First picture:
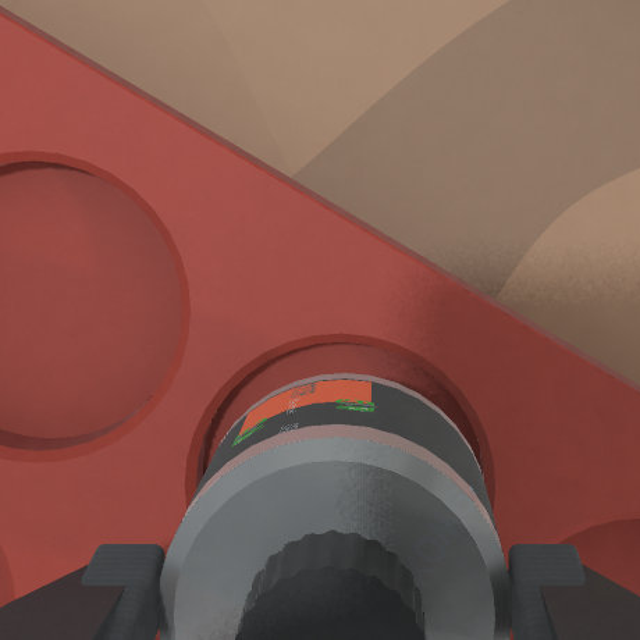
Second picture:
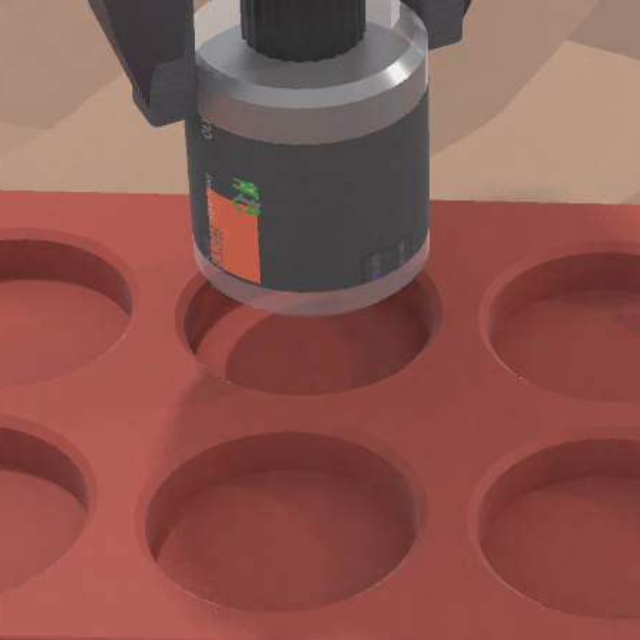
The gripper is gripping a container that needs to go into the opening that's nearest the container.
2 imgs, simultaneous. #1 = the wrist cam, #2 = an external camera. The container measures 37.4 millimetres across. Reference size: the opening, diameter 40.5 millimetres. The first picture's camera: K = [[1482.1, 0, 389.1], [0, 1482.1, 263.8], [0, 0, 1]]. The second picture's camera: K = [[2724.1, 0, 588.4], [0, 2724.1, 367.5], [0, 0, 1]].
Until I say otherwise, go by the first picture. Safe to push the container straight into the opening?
Yes. It's lined up and straight, so guide it straight in.
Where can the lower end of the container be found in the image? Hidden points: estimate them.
(344,510)
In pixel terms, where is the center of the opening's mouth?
(340,487)
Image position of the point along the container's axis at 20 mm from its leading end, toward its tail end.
(340,555)
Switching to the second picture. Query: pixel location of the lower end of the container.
(312,254)
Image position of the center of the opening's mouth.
(309,311)
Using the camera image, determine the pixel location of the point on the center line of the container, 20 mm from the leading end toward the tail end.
(308,149)
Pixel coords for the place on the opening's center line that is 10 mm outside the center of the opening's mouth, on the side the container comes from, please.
(306,261)
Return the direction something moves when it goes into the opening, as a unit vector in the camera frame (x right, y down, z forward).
[-0.03, 0.78, 0.62]
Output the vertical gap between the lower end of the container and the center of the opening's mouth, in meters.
0.0113 m
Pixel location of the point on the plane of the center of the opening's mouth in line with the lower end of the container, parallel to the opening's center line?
(315,310)
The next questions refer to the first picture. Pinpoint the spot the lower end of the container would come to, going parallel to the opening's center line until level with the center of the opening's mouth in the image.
(347,488)
